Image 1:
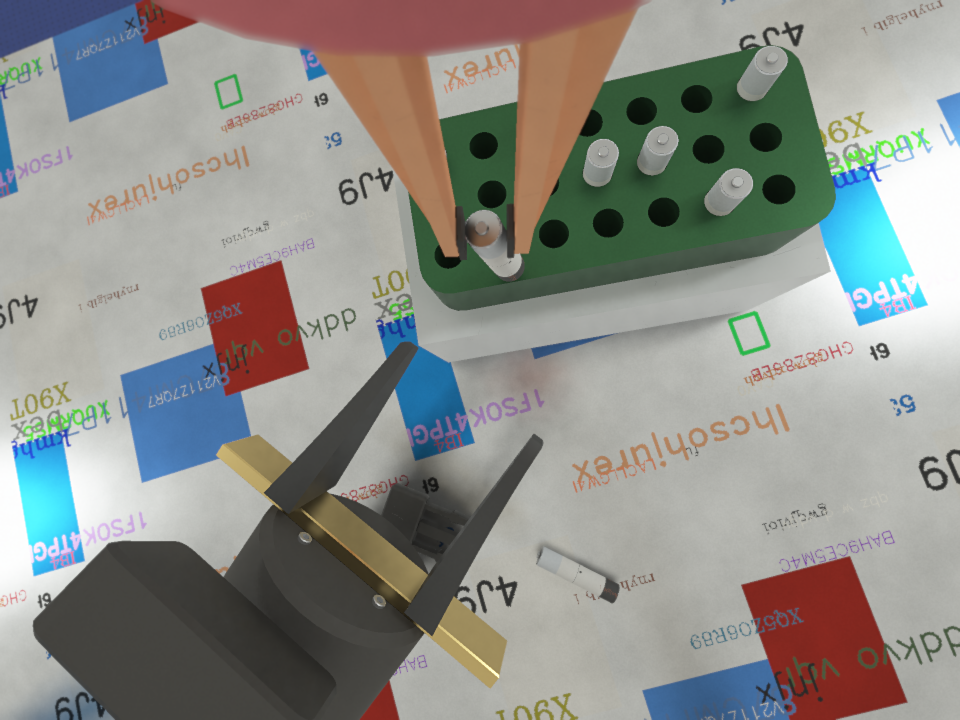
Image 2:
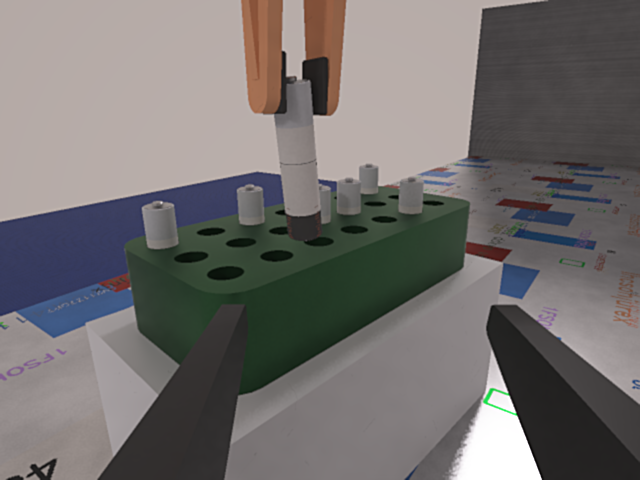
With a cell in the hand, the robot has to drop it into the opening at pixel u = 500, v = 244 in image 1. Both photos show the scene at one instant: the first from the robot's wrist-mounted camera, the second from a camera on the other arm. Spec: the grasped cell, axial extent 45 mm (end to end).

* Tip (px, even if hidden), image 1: x=509, y=266
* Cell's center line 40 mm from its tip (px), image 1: x=485, y=233
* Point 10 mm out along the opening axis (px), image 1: x=498, y=234
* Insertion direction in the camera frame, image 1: [0.12, 0.11, 0.99]
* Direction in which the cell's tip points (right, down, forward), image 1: [0.24, 0.05, 0.97]
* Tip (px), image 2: x=305, y=234
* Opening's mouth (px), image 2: x=276, y=255
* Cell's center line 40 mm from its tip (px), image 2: x=291, y=97
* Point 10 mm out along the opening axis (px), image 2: x=275, y=226
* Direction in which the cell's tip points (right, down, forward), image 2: [0.08, 0.90, 0.42]
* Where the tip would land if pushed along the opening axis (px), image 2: x=306, y=263
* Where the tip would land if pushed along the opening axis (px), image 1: x=511, y=274
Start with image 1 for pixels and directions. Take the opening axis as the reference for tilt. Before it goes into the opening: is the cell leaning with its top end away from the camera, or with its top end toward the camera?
toward
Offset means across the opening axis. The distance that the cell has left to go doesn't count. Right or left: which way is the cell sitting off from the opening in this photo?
right
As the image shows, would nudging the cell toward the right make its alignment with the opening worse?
Yes
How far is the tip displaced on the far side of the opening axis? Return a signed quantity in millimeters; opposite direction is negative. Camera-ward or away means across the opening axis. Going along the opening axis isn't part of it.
-12.0
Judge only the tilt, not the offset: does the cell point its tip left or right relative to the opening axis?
Right
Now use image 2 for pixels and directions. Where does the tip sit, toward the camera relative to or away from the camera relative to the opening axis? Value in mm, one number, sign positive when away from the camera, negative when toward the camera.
-7.8
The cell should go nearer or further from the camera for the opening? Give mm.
Further, 7.8 mm.
